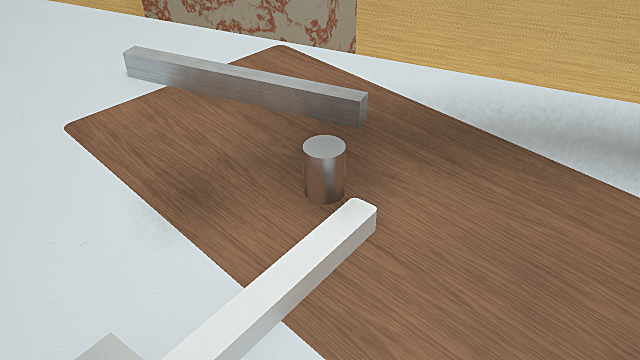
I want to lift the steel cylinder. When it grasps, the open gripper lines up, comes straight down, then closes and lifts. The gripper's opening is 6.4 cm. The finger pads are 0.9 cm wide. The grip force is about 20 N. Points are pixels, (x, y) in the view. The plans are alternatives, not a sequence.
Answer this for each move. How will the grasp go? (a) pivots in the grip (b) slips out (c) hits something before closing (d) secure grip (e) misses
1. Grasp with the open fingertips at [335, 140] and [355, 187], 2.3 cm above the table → b
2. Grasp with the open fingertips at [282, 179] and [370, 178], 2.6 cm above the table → b
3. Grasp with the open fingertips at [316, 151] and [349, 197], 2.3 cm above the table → d
